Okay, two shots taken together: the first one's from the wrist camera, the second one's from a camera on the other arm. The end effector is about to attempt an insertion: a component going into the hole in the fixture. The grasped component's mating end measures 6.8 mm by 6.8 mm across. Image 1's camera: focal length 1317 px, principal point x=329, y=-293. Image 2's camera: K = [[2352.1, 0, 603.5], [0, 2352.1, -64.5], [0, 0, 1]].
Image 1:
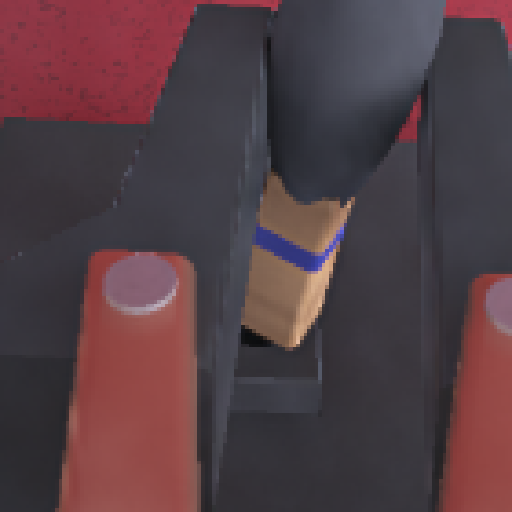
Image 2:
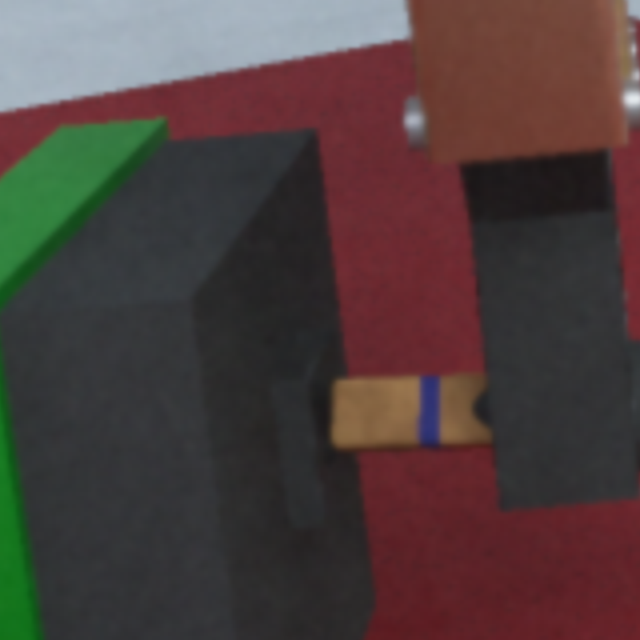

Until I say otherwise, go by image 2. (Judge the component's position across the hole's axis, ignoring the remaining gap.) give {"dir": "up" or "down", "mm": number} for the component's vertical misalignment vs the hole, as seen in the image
{"dir": "up", "mm": 1}

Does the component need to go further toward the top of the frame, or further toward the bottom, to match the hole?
Further toward the bottom

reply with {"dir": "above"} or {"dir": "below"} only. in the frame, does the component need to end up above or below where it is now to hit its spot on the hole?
{"dir": "below"}

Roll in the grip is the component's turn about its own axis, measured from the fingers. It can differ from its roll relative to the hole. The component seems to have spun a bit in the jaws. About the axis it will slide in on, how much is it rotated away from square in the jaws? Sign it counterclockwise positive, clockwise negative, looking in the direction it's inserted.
-21°

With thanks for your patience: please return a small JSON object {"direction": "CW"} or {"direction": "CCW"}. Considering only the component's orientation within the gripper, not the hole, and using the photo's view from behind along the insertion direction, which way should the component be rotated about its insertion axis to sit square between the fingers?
{"direction": "CCW"}

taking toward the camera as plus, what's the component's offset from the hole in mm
+4 mm

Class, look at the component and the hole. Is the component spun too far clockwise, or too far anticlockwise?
clockwise

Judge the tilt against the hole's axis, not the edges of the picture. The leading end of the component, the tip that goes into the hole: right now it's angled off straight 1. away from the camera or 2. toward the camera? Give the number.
1
